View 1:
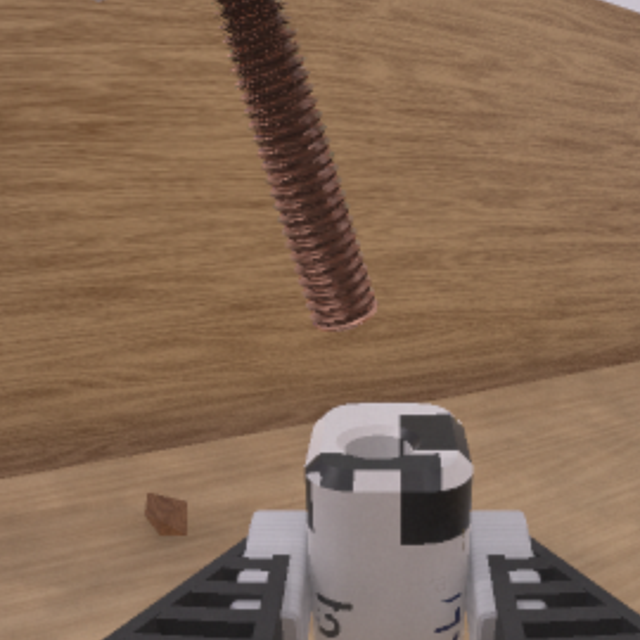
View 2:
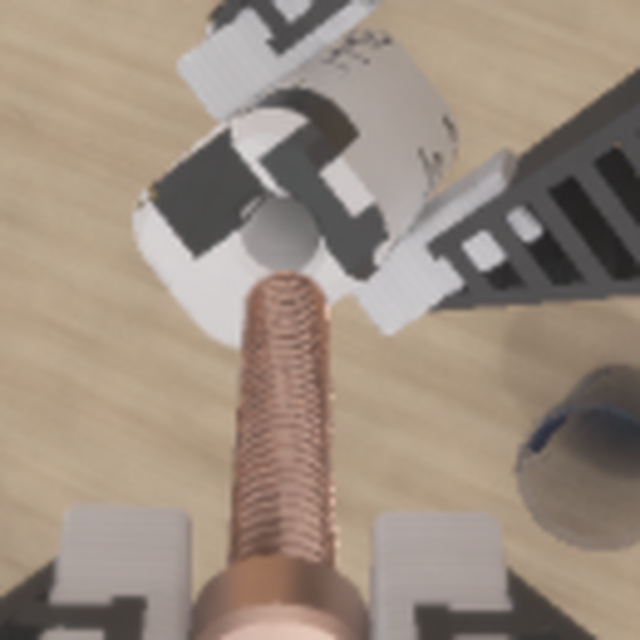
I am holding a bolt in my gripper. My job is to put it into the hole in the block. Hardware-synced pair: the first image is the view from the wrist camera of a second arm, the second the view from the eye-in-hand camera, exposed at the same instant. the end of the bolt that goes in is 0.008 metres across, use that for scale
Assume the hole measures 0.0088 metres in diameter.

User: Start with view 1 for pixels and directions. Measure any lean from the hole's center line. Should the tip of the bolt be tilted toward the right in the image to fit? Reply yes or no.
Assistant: no
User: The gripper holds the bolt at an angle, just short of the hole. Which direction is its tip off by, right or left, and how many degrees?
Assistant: Right, 14.6 degrees
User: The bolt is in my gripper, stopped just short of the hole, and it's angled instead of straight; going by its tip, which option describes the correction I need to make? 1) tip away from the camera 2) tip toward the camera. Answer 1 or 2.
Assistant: 2
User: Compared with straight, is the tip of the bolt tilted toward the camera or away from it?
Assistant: The tip is tilted 11.7° away from the camera.
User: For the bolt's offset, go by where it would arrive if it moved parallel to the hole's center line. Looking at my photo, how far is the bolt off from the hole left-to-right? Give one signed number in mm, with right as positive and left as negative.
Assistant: -3.8 mm
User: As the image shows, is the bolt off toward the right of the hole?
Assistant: No
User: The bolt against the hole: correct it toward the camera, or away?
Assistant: away
